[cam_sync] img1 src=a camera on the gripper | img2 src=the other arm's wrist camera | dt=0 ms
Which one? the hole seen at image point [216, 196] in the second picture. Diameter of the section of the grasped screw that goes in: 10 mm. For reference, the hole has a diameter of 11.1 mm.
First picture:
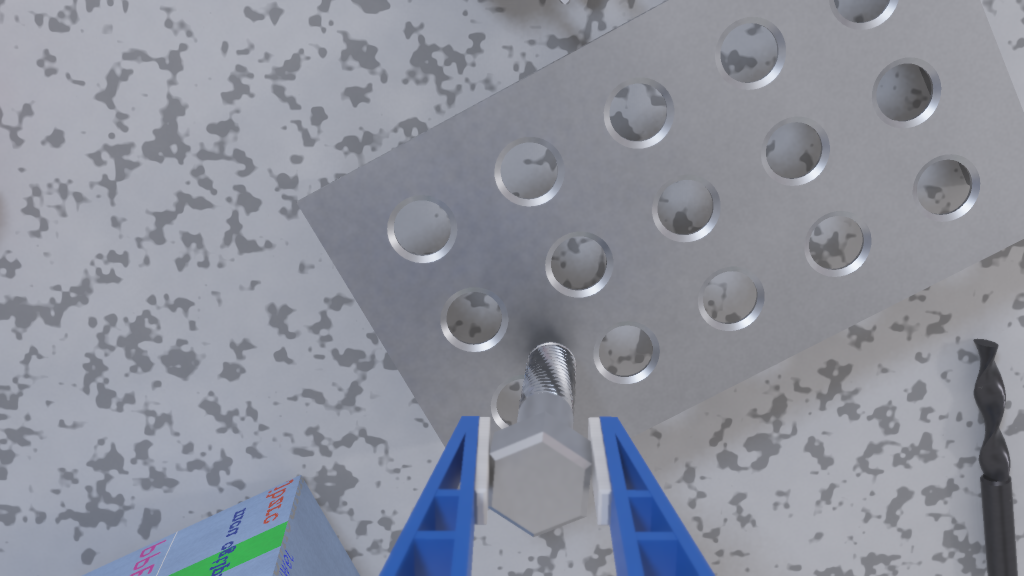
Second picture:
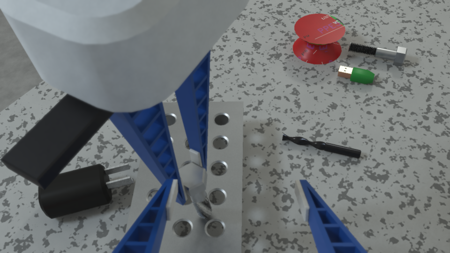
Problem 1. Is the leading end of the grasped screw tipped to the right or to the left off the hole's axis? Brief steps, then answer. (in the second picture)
Leading end at (204, 211)
50 mm back along its center line: (190, 176)
If it were straight, that would be at (196, 167)
The difference has a component of 6.7 px to the left
At about 1.8 px/mm, that's 6.7 / 1.8 = 3.7 mm
Its rear end leans asin(3.7 / 50) = 4° that way, so its leading end points to the right
Answer: right
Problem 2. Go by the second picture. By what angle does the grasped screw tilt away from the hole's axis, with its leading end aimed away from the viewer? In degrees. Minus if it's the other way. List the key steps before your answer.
Leading end at (204, 211)
50 mm back along its center line: (190, 176)
If it were straight, that would be at (196, 167)
The difference has a component of 7.8 px toward the viewer
At about 1.47 px/mm, that's 7.8 / 1.47 = 5.3 mm
Its rear end leans asin(5.3 / 50) = 6° that way, so its leading end points away from the viewer
Answer: +6
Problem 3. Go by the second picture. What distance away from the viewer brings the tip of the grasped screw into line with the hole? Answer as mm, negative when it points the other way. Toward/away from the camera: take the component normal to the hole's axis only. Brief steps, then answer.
The second picture: leading end at (204, 211), hole at (216, 196)
The first picture: leading end at (551, 364), hole at (626, 352)
Let g be the gap along the axis, d the offset away from the second picture's camera, and s the offset to the right in the second picture
s ≈ -9.5 mm
In the second picture it looks -8.4 mm out along the axis: 0.52 g + 0.85 d + 0.03 s = -8.4
In the first picture it looks -14.4 mm across the axis (right is positive): 0.97 d + 0.26 s = -14.4
Solving: g = 4.5 mm, d = -12.3 mm
Answer: +12.3
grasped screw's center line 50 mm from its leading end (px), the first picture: (538, 482)
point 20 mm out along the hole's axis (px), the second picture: (214, 180)
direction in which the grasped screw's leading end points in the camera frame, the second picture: [0.11, 0.55, 0.83]
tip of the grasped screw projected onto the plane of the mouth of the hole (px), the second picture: (205, 214)
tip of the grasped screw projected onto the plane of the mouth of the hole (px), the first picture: (549, 356)
